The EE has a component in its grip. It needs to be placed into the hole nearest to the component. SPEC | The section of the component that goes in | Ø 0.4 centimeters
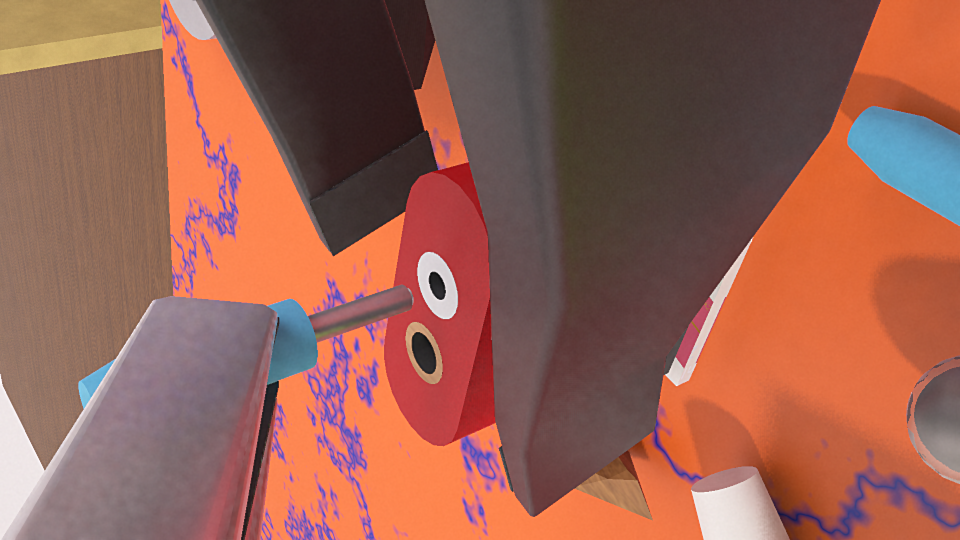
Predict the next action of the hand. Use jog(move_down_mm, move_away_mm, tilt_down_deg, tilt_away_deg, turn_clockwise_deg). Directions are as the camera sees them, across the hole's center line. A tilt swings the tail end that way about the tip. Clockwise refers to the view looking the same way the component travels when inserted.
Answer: jog(-0.1, -0.5, 0, 0, 0)
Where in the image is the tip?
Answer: (408, 296)
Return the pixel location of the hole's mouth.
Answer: (437, 285)
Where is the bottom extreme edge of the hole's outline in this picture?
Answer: (442, 299)
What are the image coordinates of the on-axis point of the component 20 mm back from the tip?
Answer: (286, 338)
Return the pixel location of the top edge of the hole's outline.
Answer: (432, 271)
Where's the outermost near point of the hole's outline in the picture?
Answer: (444, 283)
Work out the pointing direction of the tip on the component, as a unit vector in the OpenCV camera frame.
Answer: [0.80, -0.28, 0.53]
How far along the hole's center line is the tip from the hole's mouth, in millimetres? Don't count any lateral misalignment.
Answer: 5 mm
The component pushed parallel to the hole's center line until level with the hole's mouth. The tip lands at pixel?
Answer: (436, 286)
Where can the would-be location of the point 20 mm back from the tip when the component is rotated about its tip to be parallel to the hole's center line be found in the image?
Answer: (286, 338)
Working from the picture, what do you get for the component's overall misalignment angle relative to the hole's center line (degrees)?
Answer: 0°
